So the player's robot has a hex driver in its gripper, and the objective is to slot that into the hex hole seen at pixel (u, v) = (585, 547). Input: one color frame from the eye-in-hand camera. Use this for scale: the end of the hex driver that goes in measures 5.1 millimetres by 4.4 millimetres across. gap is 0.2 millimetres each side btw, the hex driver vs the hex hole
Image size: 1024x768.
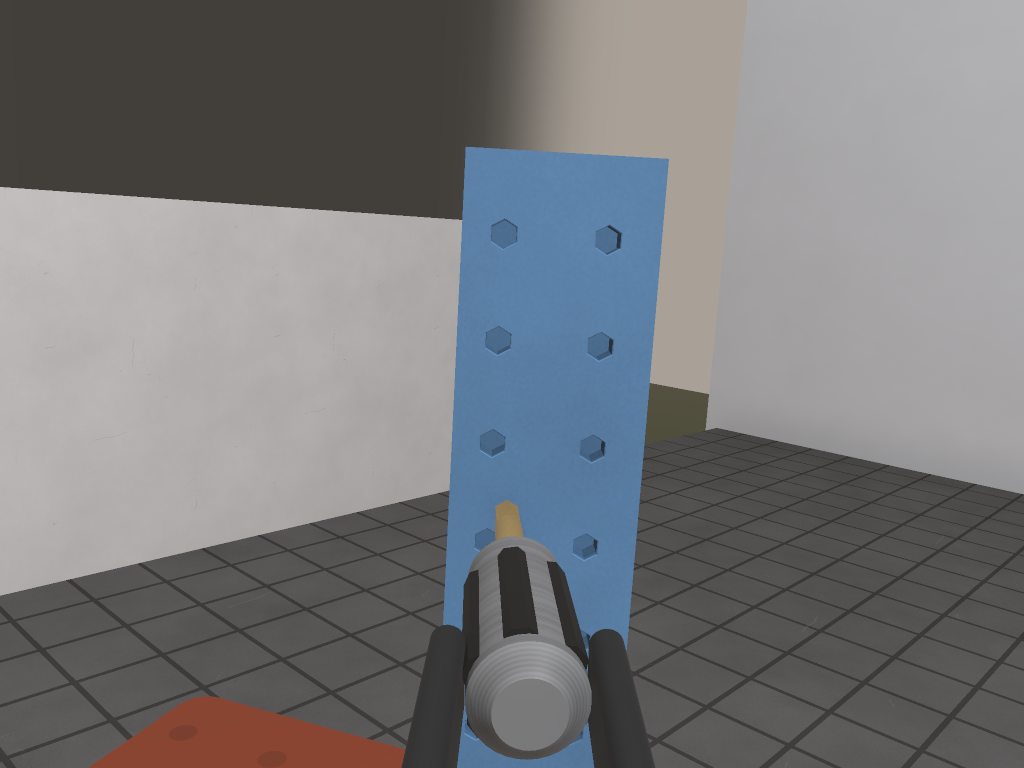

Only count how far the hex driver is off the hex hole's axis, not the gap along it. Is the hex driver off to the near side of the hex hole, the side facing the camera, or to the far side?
near

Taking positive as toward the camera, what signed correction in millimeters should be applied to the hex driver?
-9.6 mm

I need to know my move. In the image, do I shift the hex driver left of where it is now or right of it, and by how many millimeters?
Right of it, 14.7 mm

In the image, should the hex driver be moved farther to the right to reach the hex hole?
Yes

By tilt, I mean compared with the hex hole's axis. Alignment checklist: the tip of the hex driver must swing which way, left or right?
right
